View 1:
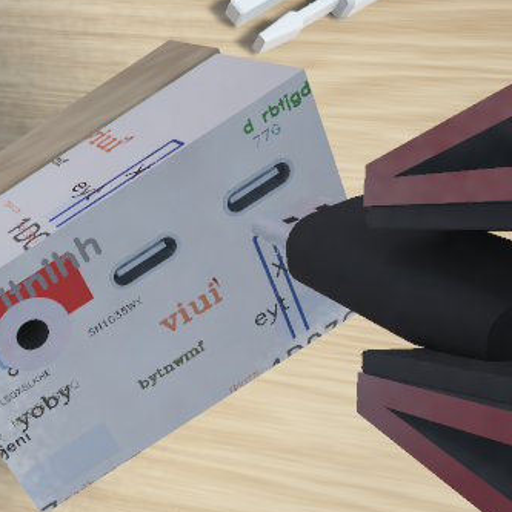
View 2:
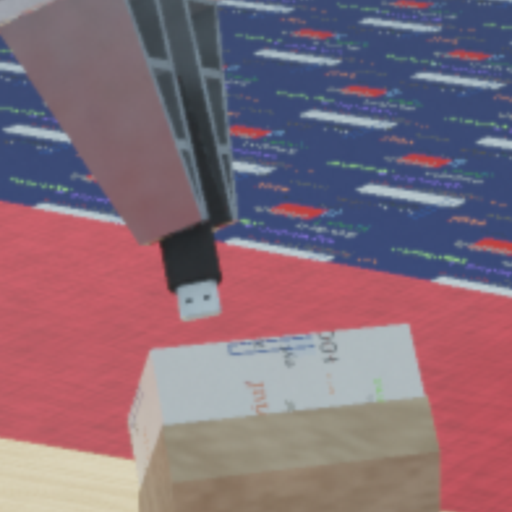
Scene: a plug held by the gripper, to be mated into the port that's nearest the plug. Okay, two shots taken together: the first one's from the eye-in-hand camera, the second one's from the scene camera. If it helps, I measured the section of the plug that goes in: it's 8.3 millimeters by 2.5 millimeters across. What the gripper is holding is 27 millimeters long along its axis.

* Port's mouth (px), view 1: (258, 187)
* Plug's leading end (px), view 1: (285, 215)
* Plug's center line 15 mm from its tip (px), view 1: (403, 267)
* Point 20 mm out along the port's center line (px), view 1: (397, 245)
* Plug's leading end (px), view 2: (201, 316)
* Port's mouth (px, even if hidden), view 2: (191, 365)
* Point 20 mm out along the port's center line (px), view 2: (175, 276)
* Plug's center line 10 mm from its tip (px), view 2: (193, 272)
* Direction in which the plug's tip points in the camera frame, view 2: [0.22, 0.89, -0.39]
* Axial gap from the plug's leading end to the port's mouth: 9.7 mm
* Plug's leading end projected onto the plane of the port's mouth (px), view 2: (209, 359)
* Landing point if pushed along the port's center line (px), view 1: (228, 189)
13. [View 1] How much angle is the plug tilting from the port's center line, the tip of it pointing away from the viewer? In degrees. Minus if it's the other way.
0
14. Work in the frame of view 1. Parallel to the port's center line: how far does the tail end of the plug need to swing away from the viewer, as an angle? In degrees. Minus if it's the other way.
0
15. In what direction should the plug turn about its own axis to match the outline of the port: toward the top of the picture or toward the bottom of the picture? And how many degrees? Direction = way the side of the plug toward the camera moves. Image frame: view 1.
15 deg down
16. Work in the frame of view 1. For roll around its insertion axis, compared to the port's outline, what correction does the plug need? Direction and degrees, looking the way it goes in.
Counterclockwise 15°
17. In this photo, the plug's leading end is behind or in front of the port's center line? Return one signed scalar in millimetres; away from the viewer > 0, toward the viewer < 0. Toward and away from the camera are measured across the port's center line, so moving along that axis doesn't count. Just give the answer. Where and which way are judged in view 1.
-3.6
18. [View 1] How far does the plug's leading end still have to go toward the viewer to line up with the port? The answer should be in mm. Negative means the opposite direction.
-3.6
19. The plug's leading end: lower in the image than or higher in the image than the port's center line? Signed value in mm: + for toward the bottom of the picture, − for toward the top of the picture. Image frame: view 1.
1.6
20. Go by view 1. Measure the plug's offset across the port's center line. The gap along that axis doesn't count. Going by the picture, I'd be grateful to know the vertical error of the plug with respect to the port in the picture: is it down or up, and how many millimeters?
Down, 1.6 mm
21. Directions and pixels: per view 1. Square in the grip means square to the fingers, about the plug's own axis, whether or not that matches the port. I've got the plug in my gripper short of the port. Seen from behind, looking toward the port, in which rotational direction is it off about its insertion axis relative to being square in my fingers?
Counter-clockwise
